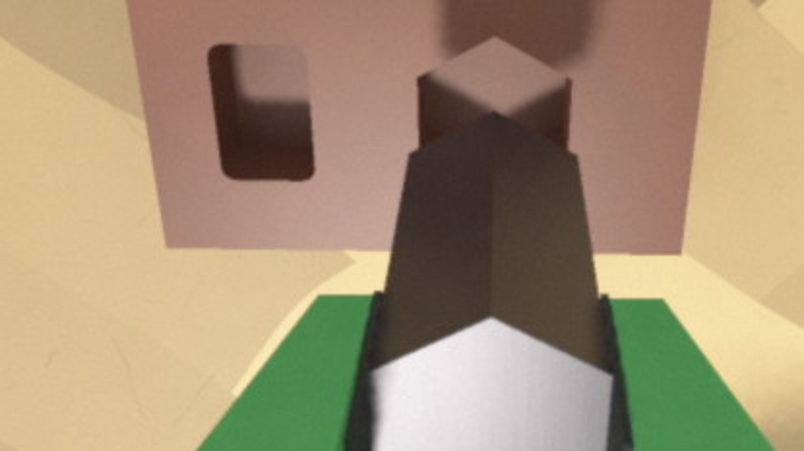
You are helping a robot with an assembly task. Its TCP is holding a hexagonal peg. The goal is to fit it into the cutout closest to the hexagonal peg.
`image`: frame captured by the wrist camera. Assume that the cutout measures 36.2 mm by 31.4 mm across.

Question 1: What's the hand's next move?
It's lined up and straight, so slide it straight in.
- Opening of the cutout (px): (494, 118)
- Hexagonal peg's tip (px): (492, 195)
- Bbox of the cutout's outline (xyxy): [417, 41, 571, 190]
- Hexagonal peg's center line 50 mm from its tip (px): (489, 397)
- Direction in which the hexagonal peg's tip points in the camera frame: [-0.01, -0.43, 0.90]
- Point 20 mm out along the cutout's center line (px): (493, 166)
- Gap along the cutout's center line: 30 mm
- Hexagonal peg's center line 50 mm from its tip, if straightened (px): (489, 396)
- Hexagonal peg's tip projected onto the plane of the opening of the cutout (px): (494, 120)
